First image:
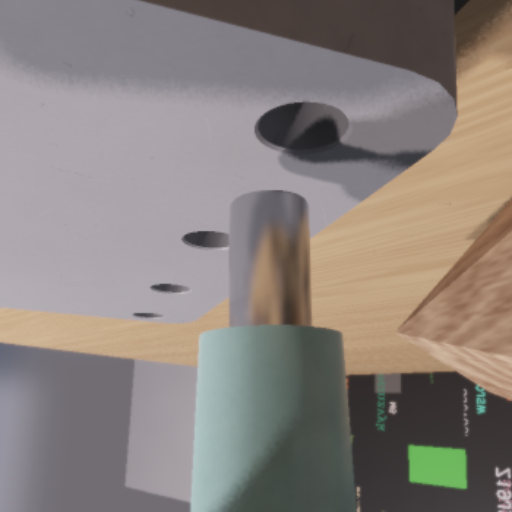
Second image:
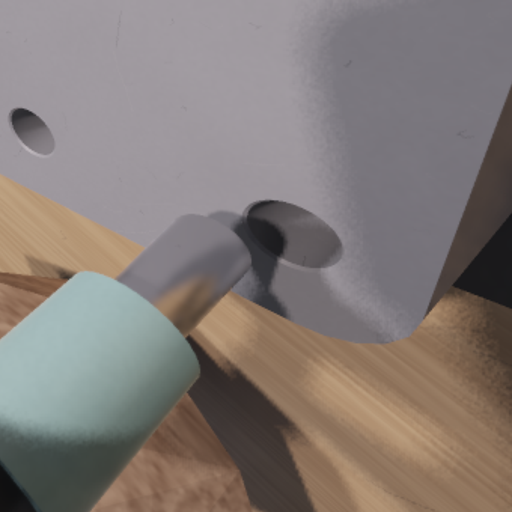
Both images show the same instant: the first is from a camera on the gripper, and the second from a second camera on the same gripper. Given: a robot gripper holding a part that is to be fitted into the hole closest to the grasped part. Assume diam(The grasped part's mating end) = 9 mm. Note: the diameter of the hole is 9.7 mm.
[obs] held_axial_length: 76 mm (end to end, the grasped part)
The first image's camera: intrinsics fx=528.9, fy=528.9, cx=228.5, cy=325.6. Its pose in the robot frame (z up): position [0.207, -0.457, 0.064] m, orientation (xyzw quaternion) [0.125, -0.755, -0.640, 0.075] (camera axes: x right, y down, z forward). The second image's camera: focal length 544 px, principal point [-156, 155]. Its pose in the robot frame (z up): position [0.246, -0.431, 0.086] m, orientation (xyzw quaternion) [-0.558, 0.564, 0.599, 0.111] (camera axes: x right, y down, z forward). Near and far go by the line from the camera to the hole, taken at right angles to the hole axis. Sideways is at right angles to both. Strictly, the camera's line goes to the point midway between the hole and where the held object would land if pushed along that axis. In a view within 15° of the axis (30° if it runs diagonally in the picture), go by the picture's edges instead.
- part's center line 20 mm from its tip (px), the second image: [101, 355]
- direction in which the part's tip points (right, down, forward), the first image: [0.00, -0.99, 0.16]
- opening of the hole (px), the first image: [302, 130]
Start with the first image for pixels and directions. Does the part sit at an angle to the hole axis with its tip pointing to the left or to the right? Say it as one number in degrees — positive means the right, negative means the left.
-3
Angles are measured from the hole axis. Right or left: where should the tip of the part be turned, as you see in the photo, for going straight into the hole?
right
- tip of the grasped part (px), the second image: [211, 242]
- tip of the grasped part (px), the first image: [268, 205]
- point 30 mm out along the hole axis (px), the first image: [295, 411]
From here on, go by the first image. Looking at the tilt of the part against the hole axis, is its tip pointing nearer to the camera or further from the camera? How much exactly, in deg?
1° nearer
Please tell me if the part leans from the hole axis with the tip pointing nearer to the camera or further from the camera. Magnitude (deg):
1° nearer
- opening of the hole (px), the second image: [289, 236]
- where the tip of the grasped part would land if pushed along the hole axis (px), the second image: [247, 208]
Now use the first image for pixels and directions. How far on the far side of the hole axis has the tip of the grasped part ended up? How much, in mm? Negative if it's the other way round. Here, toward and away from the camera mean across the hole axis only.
3.6
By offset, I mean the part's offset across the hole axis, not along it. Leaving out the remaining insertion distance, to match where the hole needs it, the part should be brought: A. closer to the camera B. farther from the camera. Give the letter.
A
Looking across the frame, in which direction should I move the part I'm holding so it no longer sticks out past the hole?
To the right.
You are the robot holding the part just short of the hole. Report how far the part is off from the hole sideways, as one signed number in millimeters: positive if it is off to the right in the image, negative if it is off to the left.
-3.5 mm
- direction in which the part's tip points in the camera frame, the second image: [0.77, -0.59, 0.24]
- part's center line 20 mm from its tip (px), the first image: [270, 382]
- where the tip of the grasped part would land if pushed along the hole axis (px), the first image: [270, 147]
